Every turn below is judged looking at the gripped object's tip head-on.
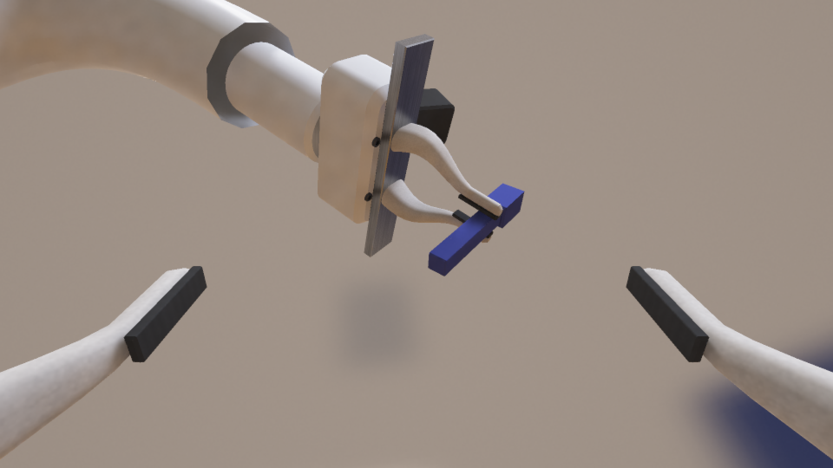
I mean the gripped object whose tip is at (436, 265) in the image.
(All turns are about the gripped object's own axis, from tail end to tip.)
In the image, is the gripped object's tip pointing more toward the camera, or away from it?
toward
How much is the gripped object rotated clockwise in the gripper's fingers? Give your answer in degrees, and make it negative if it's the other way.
-11
